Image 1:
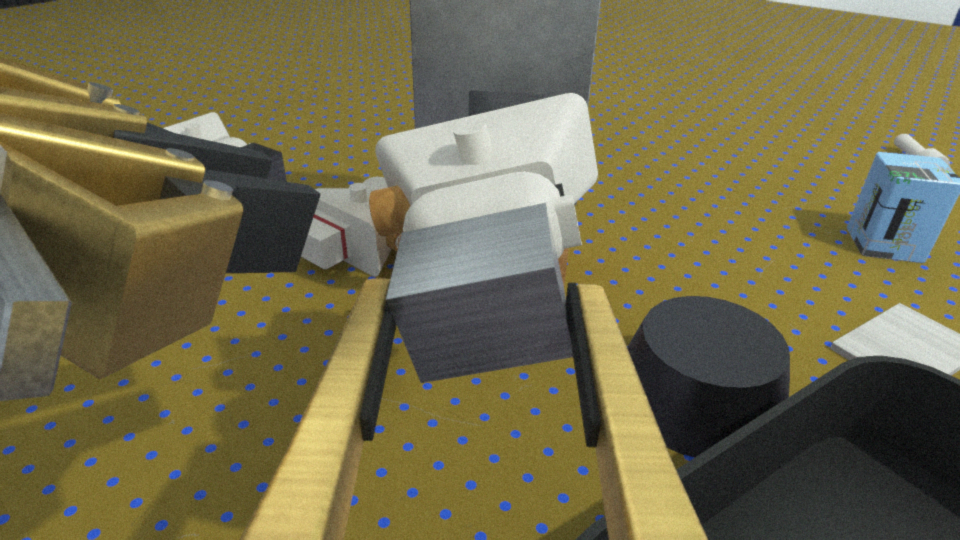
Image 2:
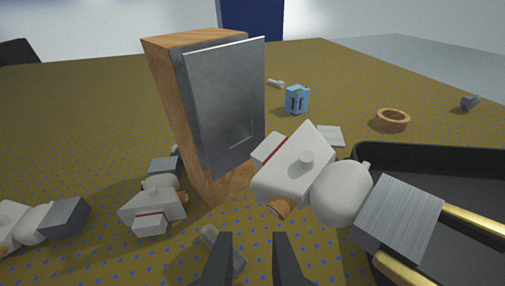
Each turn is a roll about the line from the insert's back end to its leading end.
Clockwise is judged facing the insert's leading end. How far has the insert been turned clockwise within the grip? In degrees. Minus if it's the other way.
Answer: 15
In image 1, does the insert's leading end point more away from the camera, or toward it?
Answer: Away
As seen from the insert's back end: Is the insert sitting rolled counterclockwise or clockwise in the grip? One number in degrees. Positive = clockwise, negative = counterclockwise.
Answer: -15
